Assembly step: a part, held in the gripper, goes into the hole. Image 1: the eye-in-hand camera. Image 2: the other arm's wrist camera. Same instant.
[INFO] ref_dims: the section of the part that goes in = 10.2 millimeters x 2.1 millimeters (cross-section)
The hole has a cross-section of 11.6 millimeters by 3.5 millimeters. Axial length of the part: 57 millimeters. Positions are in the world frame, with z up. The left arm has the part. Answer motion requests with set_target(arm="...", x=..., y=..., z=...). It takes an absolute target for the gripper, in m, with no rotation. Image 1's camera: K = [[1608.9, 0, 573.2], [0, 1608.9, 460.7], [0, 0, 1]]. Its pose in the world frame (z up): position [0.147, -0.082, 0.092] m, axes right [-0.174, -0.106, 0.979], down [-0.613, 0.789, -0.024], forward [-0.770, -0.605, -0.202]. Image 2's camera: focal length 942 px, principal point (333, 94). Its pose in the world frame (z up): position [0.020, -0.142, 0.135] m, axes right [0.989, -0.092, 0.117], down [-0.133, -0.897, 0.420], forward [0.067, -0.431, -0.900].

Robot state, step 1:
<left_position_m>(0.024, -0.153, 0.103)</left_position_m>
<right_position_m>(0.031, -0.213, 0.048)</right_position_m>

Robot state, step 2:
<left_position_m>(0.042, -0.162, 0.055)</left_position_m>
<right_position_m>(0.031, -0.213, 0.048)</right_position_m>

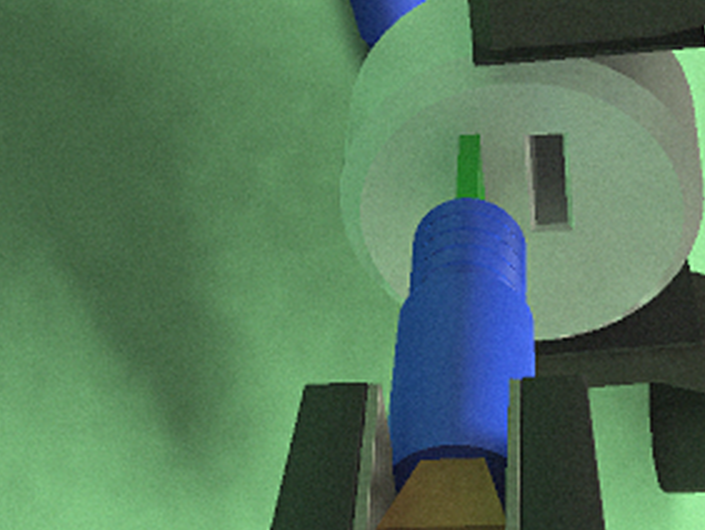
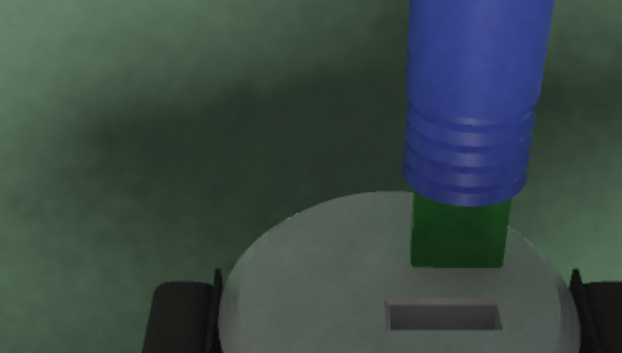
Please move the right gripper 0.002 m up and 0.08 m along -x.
set_target(arm="right", x=-0.049, y=-0.213, z=0.050)

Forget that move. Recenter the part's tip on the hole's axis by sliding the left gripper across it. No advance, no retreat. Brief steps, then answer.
Now at (0.042, -0.162, 0.055)
Move by (-0.003, -0.001, 0.007)
x: 0.042 - 0.003 = 0.039
y: -0.162 - 0.001 = -0.163
z: 0.055 + 0.007 = 0.062
Answer: set_target(arm="left", x=0.039, y=-0.163, z=0.062)
